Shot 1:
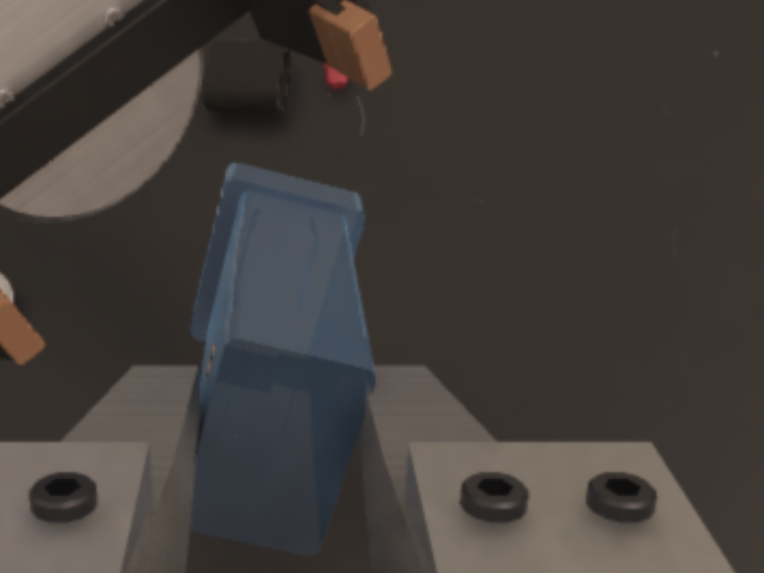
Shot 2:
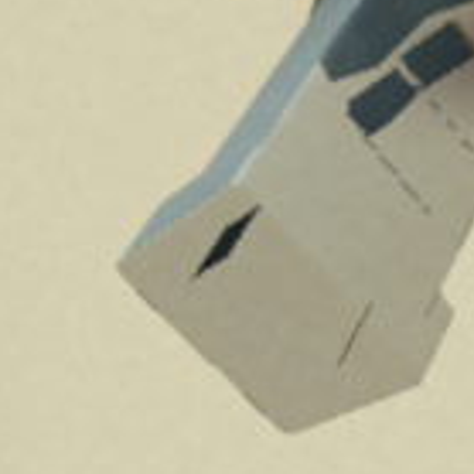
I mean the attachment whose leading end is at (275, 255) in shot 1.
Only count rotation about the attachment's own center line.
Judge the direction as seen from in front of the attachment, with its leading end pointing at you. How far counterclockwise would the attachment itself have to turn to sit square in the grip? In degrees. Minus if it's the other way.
-14.5
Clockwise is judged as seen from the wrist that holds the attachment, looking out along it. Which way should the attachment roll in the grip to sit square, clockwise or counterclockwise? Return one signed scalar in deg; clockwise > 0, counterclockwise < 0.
-14.5
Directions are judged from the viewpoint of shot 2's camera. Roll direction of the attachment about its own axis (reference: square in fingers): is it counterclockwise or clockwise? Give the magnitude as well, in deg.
counterclockwise, 14.5°
